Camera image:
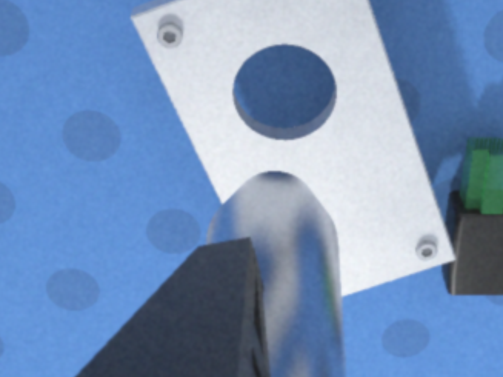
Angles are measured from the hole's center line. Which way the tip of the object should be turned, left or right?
It should be turned to the left.
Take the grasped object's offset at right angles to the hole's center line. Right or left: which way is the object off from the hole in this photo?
It's off to the left.
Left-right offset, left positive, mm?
2.7 mm
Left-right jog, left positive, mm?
-2.7 mm
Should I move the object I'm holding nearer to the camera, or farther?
I should move it nearer.
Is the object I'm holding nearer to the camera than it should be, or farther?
It's farther than it should be.
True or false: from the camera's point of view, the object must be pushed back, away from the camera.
False
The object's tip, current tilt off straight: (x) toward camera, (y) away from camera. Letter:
y
